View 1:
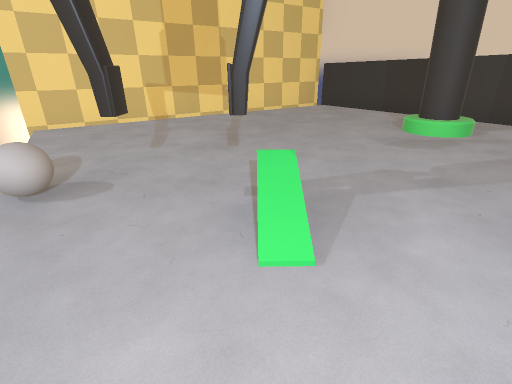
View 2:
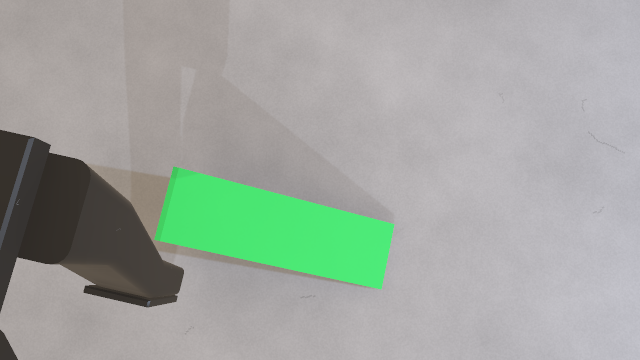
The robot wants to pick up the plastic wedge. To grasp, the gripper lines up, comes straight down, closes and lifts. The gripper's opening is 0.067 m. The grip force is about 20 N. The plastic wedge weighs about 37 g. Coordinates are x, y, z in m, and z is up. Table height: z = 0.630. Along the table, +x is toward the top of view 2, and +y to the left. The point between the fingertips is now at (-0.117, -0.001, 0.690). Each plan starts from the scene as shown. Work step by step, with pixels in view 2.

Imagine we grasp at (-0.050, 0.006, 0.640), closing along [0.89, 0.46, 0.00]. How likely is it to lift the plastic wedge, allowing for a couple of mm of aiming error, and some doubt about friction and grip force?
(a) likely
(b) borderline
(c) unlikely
Open fingertips: (120, 126) and (192, 278)
Their height above the table: 0.010 m
Way in: clear.
The fingers overlap it by 0.025 m from their tips.
They only catch its edge, so the first finger pushes it aside.
Answer: c

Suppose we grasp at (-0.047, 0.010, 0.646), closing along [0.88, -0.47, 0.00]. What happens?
Open fingertips: (94, 268) and (185, 114)
Their height above the table: 0.016 m
Way in: clear.
Between the pads: nothing. They close 0.004 m to the side of it.
Answer: The fingers miss it, and close on air.

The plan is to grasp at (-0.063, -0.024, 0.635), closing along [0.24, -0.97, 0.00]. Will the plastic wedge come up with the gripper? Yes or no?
Open fingertips: (149, 253) and (315, 212)
Their height above the table: 0.005 m
Way in: a finger hits the plastic wedge at (314, 203).
Answer: No
